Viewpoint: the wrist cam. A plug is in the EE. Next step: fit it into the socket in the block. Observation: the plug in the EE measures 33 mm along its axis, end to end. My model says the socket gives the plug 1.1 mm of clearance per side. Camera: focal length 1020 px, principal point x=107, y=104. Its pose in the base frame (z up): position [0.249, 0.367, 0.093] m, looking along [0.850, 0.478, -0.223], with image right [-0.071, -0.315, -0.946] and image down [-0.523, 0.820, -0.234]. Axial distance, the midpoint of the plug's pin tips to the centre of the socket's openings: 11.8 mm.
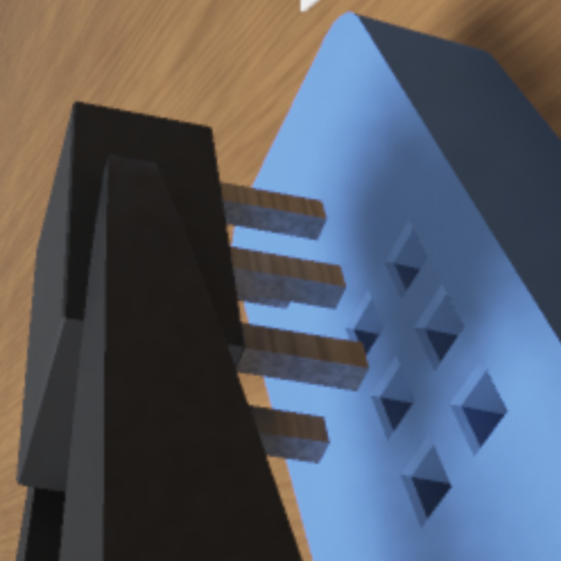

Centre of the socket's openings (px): x=414, y=363
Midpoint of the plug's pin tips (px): x=320, y=324
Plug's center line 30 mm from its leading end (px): x=71, y=282
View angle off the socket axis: 58°
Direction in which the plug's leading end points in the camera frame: [0.98, 0.19, 0.12]
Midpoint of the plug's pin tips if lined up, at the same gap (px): x=325, y=345
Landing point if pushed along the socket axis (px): x=408, y=342
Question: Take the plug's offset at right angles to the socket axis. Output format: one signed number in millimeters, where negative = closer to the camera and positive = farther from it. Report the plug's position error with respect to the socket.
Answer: 2
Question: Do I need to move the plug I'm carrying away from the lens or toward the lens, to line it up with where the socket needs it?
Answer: I need to move it toward the lens.
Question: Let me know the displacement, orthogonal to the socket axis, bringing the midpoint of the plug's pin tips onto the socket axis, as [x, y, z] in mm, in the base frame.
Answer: [-2.9, 0.5, 0.0]
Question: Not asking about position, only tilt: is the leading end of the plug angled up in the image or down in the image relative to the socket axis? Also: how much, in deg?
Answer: Up, 2°
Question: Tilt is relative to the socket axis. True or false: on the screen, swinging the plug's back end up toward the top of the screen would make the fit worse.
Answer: False
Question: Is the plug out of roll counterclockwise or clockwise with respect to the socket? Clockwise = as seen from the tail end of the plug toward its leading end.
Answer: Clockwise
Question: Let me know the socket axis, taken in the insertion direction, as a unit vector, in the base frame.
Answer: [0.00, 0.00, -1.00]
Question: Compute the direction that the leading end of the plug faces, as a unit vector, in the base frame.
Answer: [-0.06, -0.10, -0.99]
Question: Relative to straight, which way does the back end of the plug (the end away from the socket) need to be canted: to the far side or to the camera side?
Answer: Camera side
